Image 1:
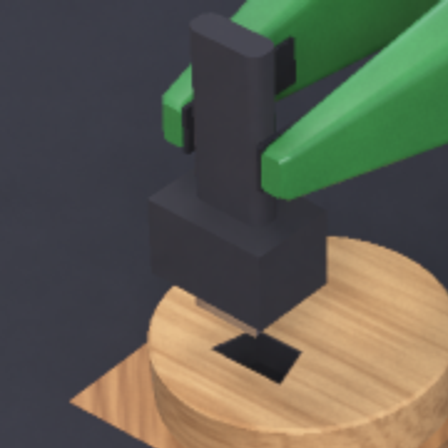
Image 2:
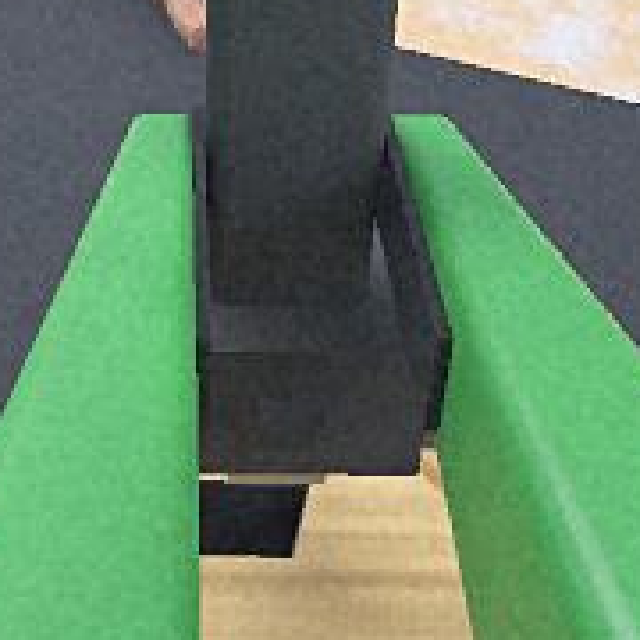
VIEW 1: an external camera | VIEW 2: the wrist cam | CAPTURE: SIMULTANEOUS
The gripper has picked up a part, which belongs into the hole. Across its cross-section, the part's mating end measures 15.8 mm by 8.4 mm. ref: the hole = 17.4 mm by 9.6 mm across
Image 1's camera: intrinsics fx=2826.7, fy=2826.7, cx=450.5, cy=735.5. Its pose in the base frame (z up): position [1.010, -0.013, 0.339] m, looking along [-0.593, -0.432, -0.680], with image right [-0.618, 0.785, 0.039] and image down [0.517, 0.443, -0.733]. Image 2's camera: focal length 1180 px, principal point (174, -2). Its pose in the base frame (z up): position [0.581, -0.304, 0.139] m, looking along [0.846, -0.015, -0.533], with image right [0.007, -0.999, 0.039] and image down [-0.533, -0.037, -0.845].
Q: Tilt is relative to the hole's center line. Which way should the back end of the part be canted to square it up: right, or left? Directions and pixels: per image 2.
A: It should be canted right.
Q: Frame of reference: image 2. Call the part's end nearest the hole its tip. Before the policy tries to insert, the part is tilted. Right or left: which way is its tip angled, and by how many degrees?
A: Right, 2 degrees
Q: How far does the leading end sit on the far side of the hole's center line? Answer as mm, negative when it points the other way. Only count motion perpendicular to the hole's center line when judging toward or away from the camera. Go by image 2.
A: 2
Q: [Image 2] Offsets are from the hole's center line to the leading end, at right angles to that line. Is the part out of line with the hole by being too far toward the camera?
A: No
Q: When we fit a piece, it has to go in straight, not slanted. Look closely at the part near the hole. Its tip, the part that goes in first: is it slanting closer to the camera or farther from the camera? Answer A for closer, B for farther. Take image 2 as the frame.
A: B
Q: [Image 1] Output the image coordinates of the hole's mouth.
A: (261, 353)
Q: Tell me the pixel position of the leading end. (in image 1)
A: (240, 312)
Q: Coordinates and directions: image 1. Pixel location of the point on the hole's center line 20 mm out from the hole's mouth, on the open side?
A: (254, 271)
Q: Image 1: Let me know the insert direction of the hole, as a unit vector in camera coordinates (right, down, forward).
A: [0.02, 0.68, 0.73]
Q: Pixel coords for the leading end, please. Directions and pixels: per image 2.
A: (273, 453)
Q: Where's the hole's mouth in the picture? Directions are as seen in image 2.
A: (236, 517)
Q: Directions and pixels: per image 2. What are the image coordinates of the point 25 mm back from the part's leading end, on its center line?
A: (284, 286)
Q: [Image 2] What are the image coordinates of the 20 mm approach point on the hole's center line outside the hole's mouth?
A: (248, 390)
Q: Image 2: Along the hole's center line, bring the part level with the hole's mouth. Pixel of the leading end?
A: (267, 509)
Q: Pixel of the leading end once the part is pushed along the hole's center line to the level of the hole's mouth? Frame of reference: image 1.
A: (243, 349)
